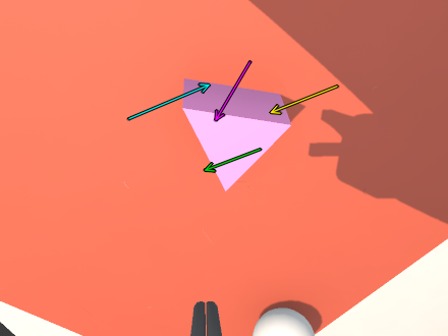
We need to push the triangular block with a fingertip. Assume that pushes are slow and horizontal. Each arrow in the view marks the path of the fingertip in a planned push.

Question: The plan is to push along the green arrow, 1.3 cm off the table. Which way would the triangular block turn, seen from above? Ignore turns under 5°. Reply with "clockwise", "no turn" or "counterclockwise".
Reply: clockwise
